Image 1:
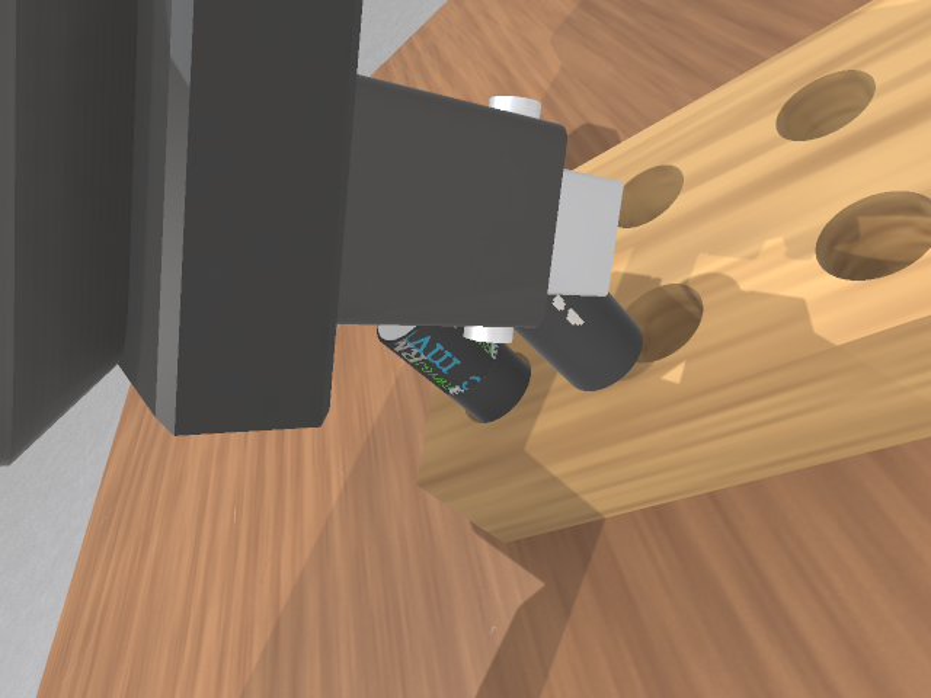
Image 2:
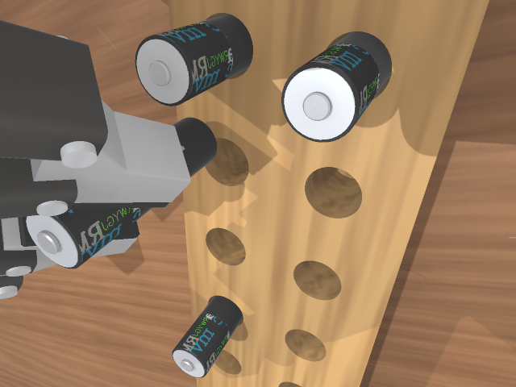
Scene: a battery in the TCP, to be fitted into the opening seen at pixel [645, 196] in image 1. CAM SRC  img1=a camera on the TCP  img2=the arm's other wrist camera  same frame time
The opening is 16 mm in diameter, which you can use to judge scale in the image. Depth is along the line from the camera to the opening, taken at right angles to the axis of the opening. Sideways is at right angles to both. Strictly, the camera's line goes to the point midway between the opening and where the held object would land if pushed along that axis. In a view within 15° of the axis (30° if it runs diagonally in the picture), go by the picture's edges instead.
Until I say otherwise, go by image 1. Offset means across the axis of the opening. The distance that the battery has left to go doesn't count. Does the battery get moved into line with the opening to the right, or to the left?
right
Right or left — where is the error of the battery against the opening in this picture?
Left
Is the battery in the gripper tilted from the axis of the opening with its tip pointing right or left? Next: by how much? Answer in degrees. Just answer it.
0°
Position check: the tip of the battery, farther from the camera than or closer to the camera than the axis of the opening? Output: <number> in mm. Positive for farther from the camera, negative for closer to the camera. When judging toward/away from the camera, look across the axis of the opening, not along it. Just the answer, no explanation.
-34
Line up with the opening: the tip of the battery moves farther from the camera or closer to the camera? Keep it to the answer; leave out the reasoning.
Farther
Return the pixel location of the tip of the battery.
[604, 354]
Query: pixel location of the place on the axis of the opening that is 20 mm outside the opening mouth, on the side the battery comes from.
[590, 122]
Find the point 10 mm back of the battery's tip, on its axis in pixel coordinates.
[570, 319]
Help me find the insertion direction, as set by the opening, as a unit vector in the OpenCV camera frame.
[0.63, 0.55, 0.55]
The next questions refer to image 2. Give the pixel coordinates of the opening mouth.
[332, 193]
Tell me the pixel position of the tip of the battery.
[196, 140]
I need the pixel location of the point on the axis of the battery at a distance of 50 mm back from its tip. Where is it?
[51, 240]
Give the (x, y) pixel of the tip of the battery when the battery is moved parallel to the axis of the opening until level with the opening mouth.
[204, 134]
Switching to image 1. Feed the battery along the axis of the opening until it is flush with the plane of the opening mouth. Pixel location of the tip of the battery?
[618, 369]
